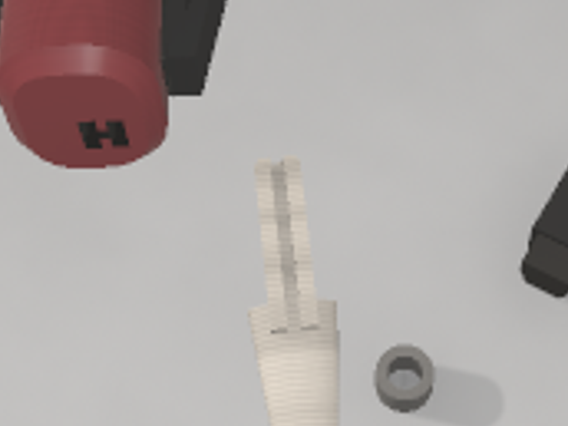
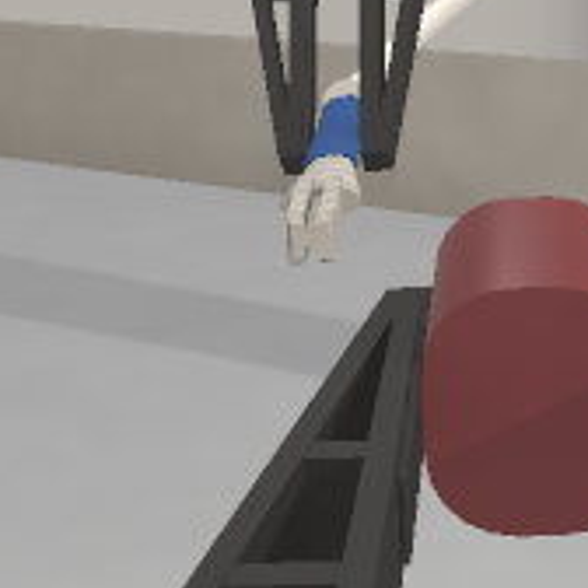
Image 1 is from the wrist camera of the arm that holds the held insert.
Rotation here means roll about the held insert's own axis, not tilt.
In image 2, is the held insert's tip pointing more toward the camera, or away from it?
Toward
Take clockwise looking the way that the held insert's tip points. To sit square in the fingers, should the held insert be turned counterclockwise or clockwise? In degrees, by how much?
0 degrees
